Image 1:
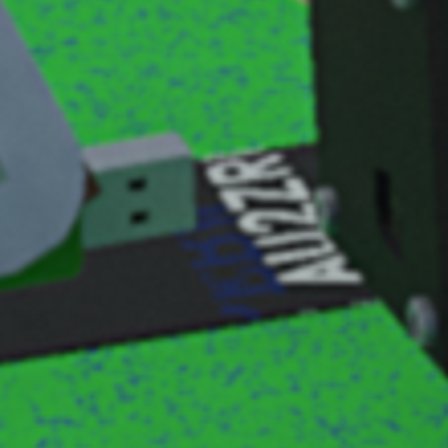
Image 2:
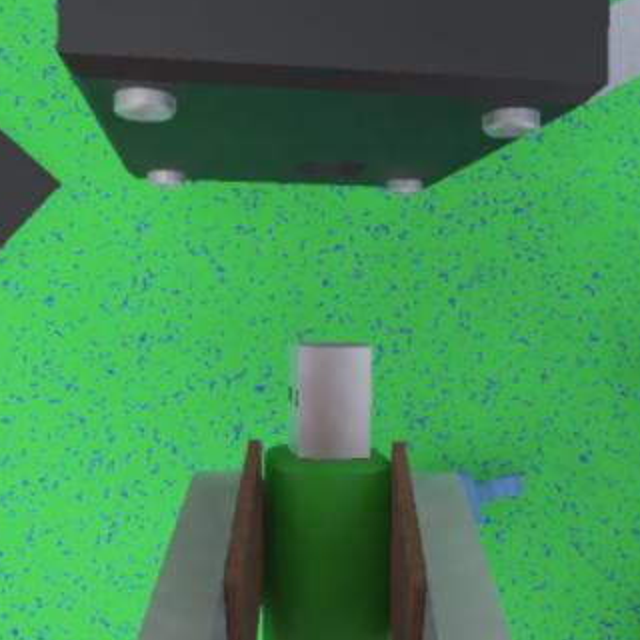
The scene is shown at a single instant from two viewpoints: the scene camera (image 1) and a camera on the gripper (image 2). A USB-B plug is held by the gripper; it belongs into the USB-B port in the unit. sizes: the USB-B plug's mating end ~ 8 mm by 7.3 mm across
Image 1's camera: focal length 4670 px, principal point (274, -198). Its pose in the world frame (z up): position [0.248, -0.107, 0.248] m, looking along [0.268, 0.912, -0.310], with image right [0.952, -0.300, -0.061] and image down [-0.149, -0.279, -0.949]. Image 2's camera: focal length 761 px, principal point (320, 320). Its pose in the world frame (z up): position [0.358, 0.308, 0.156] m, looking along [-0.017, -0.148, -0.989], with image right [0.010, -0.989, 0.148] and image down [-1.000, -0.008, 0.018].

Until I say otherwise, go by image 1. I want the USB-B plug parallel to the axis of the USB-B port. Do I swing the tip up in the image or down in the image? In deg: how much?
0°

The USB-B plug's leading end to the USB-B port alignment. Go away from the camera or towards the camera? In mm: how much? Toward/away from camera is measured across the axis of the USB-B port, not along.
away, 1.8 mm

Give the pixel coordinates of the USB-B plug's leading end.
(185, 174)

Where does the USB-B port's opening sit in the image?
(387, 210)

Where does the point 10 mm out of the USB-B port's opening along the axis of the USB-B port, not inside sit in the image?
(290, 228)

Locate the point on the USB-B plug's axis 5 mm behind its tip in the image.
(135, 183)

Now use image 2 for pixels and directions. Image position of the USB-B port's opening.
(329, 169)

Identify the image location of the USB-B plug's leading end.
(327, 342)

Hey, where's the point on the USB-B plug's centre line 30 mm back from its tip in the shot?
(324, 620)

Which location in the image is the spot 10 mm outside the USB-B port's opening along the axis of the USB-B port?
(328, 255)

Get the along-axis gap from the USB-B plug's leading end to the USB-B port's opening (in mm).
19.8 mm

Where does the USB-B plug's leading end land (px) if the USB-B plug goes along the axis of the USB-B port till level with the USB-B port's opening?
(329, 157)

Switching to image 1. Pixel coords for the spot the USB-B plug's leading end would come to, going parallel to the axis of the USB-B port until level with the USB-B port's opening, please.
(380, 139)
